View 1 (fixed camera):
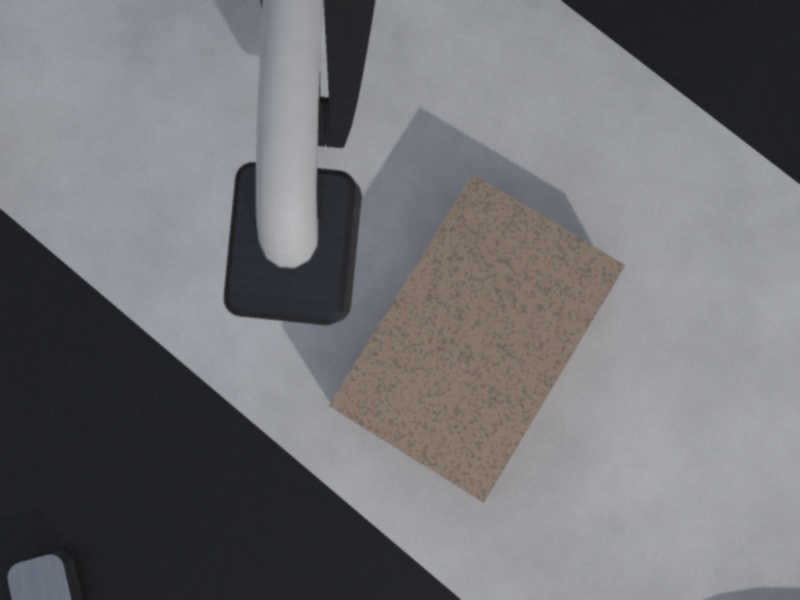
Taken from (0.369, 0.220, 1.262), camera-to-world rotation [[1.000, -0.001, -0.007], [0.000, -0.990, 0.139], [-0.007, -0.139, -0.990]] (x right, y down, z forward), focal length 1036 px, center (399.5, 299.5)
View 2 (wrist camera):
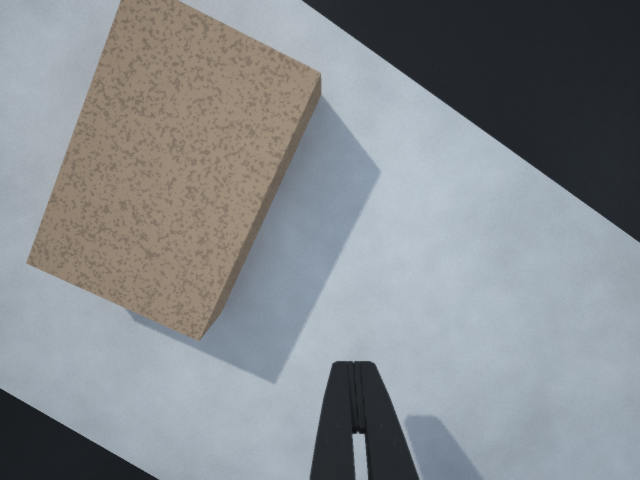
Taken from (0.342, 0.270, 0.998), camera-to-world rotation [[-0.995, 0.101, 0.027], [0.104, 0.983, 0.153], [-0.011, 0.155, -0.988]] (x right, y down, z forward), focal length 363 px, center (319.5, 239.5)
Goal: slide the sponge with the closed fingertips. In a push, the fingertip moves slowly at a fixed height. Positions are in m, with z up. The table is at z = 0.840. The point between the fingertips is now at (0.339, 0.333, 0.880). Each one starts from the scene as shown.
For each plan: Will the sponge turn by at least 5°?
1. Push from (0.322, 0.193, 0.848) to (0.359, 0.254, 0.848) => Yes.
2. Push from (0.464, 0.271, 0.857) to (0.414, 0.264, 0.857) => Yes.
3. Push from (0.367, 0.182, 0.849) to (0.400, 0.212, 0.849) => Yes.
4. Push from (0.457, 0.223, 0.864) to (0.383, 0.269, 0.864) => No.
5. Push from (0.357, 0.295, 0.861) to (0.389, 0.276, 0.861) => Yes.
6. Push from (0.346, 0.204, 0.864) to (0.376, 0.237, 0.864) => No.
